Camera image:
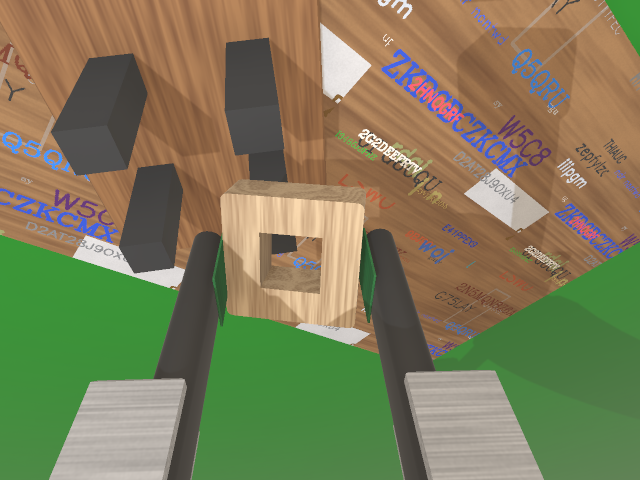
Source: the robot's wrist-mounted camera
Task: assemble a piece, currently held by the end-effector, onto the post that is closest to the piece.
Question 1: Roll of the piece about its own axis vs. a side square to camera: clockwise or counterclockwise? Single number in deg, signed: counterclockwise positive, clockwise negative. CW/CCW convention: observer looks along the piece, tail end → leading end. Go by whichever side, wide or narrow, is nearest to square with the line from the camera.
20

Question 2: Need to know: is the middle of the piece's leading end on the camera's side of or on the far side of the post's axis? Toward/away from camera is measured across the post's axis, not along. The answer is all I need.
Camera's side

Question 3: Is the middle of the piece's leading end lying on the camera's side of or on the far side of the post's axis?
Camera's side

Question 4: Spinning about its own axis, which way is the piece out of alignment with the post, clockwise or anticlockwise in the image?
It's out clockwise.

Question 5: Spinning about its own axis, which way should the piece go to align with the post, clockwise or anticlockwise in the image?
It should go anticlockwise.

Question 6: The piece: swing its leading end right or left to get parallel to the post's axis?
Left

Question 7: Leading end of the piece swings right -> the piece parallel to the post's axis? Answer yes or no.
No

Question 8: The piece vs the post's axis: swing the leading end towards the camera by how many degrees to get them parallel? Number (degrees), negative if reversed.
24

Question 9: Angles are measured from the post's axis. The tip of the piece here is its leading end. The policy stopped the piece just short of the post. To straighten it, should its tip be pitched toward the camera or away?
Its tip should be pitched toward the camera.
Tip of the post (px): (275, 240)
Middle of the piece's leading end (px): (299, 243)
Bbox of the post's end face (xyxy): [252, 223, 297, 256]
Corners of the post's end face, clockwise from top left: (252, 229), (293, 223), (297, 251), (258, 256)
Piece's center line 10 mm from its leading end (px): (293, 256)
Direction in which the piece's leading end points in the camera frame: [0.15, -0.39, 0.91]
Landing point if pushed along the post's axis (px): (294, 211)
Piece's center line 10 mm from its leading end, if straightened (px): (302, 265)
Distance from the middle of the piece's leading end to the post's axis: 16 mm
